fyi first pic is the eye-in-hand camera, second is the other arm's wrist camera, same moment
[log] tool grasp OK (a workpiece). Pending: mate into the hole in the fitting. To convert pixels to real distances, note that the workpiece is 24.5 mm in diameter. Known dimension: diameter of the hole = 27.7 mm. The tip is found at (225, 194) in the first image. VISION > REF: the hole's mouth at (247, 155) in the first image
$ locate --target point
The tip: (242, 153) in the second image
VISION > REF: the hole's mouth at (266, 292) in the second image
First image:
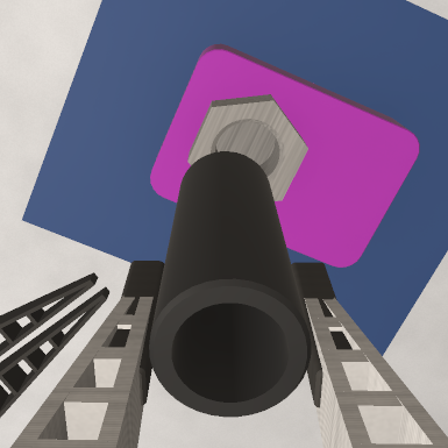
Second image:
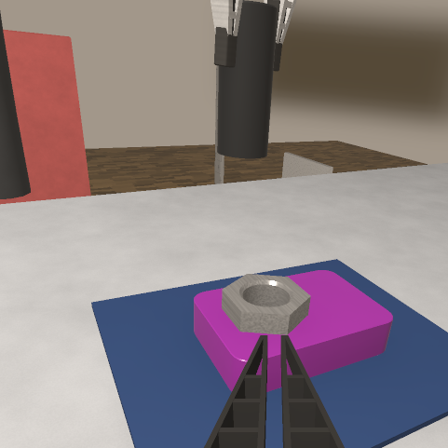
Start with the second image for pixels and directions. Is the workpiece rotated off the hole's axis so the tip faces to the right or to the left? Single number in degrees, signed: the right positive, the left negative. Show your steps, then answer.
Tip at (242, 153)
50 mm back along its center line: (247, 35)
If it were straight, that would be at (247, 35)
The difference has a component of 0.0 px to the right
At about 2.31 px/mm, that's 0.0 / 2.31 = 0.0 mm
Its tail end leans asin(0.0 / 50) = 0° that way
Answer: 0
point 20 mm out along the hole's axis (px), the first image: (250, 171)
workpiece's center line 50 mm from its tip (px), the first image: (228, 308)
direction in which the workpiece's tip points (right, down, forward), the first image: [0.01, -0.26, 0.97]
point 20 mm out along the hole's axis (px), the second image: (269, 261)
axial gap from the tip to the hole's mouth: 77.3 mm
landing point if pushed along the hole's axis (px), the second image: (236, 290)
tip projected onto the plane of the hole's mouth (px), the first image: (223, 122)
